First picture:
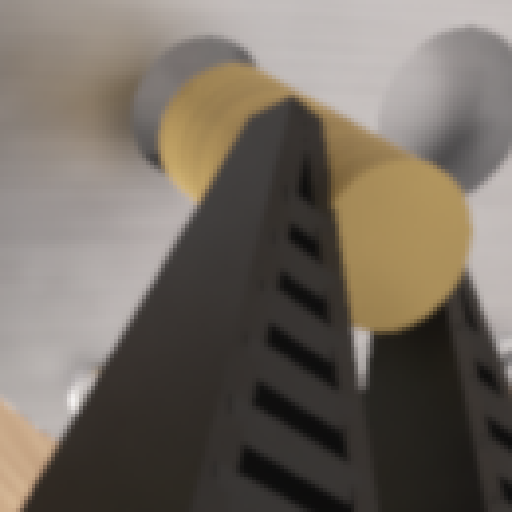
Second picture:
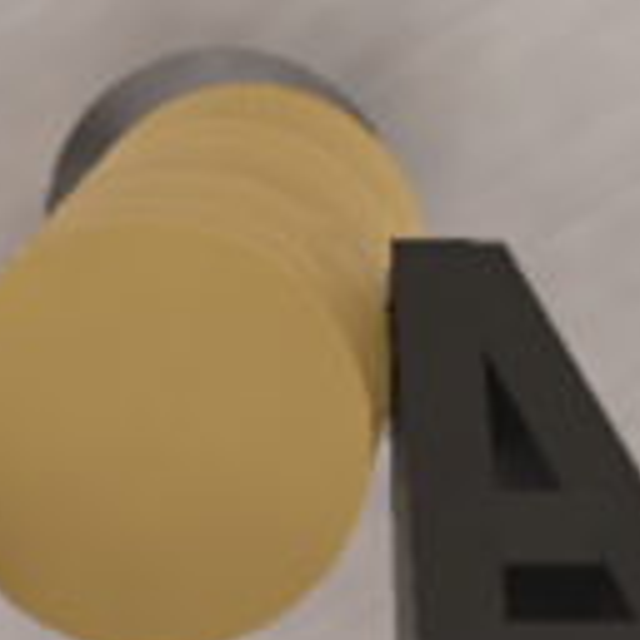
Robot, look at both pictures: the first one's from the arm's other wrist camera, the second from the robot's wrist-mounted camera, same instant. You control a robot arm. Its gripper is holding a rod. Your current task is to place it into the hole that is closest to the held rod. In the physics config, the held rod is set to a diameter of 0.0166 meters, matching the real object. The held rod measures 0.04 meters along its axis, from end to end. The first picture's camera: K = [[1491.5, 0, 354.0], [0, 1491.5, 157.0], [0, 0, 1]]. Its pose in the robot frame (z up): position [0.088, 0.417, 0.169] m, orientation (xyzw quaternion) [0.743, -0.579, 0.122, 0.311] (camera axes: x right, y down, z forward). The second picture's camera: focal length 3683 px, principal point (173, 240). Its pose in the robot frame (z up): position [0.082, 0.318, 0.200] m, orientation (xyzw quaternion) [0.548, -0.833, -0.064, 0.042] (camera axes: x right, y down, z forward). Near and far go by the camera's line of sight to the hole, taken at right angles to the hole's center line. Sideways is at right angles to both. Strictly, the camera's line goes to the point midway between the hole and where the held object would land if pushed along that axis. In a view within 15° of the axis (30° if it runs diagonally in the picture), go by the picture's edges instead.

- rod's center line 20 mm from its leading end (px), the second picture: (205, 337)
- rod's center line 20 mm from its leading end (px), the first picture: (302, 185)
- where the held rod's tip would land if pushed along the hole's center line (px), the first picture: (203, 118)
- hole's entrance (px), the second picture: (222, 223)
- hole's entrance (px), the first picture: (199, 108)
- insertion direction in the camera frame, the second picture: [0.00, -0.15, 0.99]

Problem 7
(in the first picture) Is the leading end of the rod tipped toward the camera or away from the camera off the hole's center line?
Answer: away

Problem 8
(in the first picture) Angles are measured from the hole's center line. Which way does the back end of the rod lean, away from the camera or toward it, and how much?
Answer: Toward the camera, 7 degrees.

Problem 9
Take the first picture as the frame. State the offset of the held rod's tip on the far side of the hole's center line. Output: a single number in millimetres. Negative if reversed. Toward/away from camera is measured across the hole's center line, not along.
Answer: 1

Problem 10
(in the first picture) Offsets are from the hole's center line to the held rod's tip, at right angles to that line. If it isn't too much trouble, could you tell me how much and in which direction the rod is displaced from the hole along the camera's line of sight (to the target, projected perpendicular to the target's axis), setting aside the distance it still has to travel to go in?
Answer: 1 mm away from the camera
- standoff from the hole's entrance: 6 mm
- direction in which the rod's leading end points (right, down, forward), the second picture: [0.12, -0.17, 0.98]
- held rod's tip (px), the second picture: (250, 255)
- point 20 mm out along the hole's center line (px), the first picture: (286, 163)
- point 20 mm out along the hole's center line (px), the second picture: (228, 290)
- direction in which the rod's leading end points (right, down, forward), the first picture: [-0.46, -0.28, 0.85]
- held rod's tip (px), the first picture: (228, 134)
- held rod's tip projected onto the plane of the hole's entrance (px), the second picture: (247, 236)
